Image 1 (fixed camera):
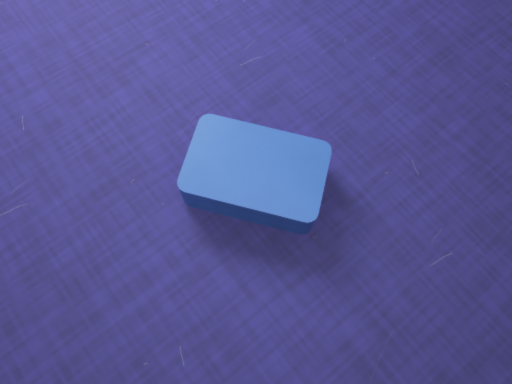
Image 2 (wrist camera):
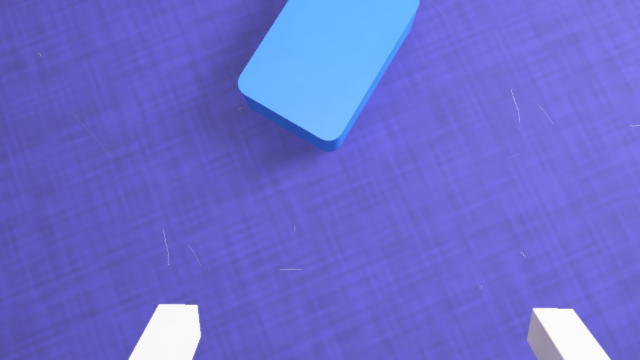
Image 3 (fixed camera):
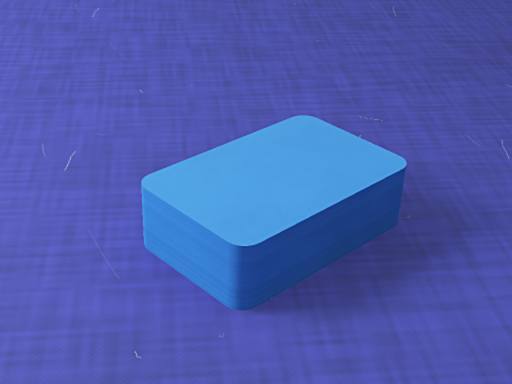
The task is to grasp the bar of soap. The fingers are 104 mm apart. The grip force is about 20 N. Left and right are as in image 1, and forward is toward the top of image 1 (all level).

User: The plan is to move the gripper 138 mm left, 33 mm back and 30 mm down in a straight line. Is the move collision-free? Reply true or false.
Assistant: true
